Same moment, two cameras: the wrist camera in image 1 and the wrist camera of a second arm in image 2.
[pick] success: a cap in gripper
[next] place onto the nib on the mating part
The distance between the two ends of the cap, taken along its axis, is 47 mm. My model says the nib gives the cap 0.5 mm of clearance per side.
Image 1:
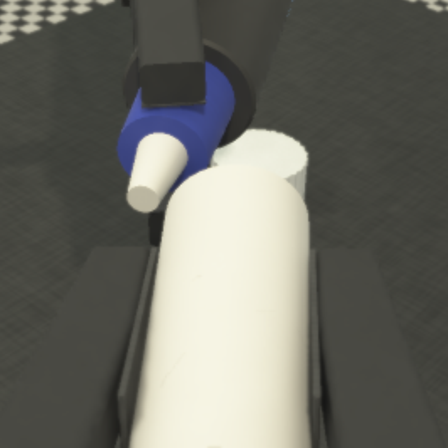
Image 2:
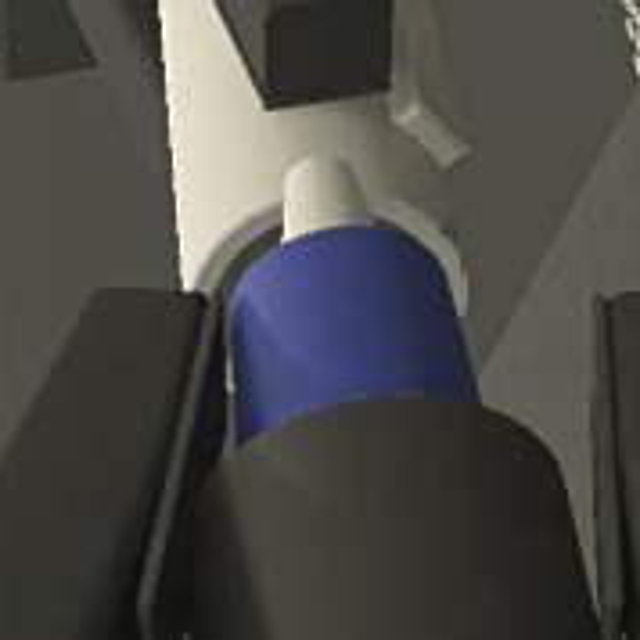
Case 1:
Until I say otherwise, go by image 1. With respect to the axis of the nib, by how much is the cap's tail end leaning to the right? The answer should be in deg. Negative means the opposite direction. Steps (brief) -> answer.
Leading end at x=237, y=220
30 mm back along its center line: x=225, y=384
If it were straight, that would be at x=187, y=380
The difference has a component of 37.6 px to the right
At about 8.61 px/mm, that's 37.6 / 8.61 = 4.4 mm
Its tail end leans asin(4.4 / 30) = 8° that way, so its leading end points to the left
Answer: +8
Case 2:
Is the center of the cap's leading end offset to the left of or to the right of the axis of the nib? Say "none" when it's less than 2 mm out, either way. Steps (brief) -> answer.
Leading end at x=237, y=220, nib at x=142, y=198
Gap along the axis ≈ 1.6 mm
Pushed straight on, it lands at x=239, y=213
Its miss has a component of 95.6 px to the right
Scale that way ≈ 7.15 px/mm
Offset = 95.6 / 7.15 = 13.4 mm
Answer: right
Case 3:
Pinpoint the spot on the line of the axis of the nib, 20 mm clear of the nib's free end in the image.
x=100, y=294
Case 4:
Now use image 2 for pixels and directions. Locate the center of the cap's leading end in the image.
x=328, y=306
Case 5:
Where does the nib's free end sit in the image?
x=321, y=180
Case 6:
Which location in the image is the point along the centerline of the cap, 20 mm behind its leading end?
x=301, y=142
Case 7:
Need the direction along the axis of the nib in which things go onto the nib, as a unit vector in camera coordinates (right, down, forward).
[0.17, 0.61, -0.78]
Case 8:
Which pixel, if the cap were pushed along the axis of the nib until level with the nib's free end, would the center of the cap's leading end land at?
x=331, y=323
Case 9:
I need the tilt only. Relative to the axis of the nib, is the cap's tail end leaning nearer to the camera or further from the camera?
further
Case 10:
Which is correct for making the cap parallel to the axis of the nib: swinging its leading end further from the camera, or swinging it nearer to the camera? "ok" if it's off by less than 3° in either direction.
further
